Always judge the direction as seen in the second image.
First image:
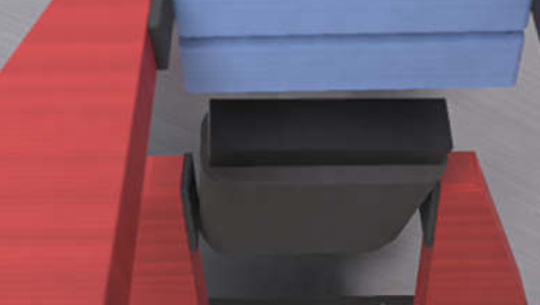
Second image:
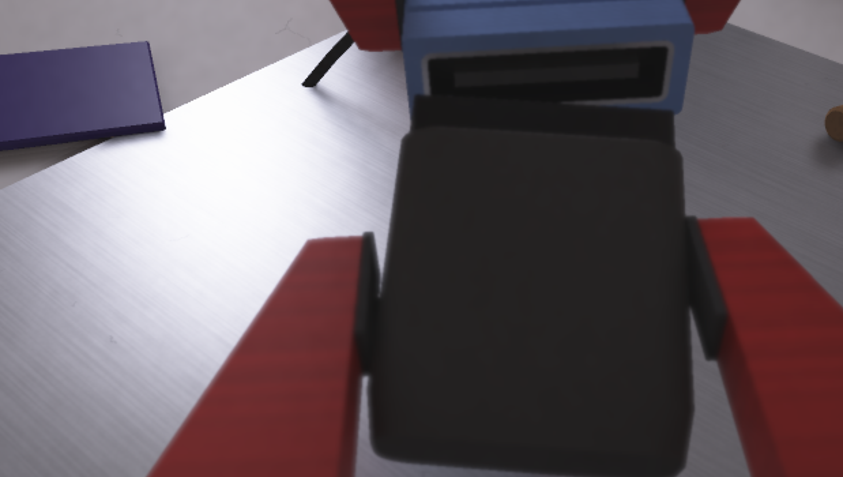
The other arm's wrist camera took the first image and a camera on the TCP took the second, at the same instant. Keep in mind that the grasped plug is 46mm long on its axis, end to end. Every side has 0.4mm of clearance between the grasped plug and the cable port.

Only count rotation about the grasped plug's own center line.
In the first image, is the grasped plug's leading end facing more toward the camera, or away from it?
toward
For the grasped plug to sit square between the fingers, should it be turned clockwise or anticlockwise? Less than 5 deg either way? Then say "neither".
neither
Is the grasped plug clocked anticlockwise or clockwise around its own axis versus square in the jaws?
clockwise
